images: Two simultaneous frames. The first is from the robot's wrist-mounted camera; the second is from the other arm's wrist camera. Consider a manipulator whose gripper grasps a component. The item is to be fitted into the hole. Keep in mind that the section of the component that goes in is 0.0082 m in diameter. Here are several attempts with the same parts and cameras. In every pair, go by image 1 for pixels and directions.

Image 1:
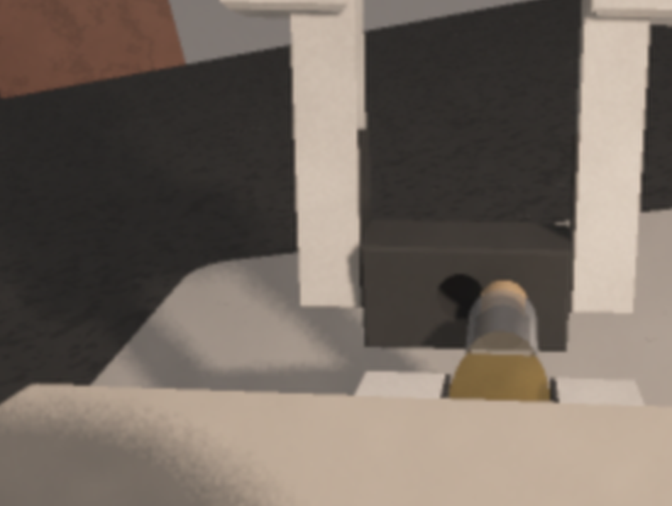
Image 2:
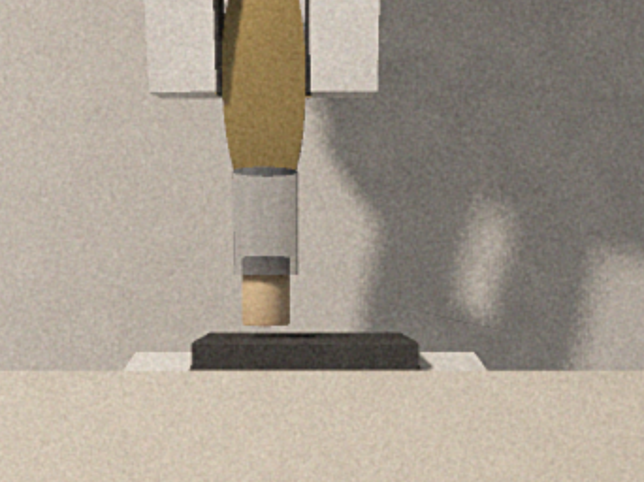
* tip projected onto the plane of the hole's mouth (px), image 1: (503, 297)
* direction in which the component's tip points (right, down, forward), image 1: [0.02, -0.46, 0.89]

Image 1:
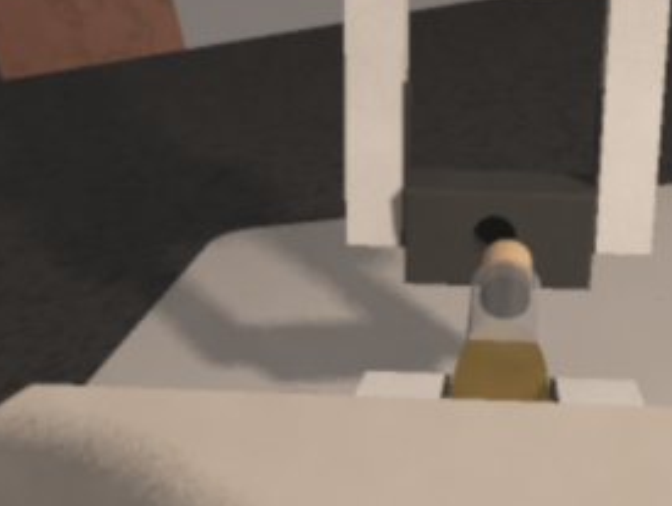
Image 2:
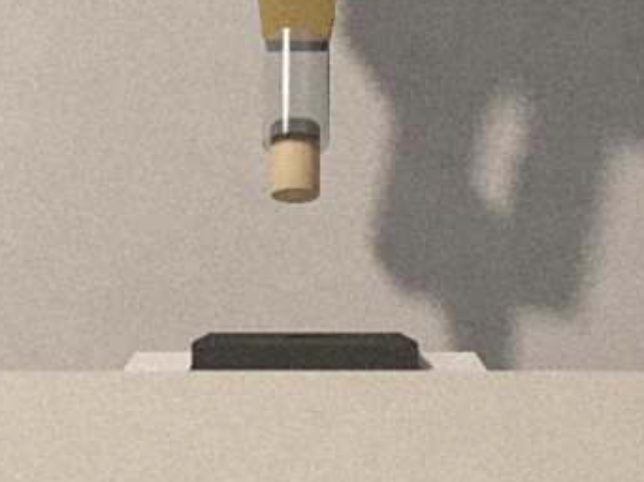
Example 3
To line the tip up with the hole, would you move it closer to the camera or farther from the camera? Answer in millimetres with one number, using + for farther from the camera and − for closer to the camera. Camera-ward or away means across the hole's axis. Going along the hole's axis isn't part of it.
3.6
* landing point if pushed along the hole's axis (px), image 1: (508, 219)
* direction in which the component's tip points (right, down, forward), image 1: [0.04, -0.63, 0.77]
